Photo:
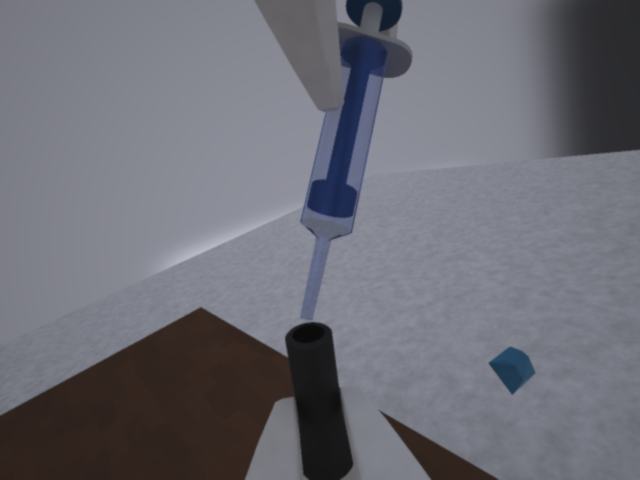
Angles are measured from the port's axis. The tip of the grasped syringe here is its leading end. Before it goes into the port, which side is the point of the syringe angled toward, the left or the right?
It's angled toward the left.
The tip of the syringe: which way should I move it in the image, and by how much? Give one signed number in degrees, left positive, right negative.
-21°
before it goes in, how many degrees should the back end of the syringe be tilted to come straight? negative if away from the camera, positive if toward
+28°
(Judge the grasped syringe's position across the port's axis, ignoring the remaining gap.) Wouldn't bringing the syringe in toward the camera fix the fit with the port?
Yes
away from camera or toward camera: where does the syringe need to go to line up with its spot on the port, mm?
toward camera, 5 mm
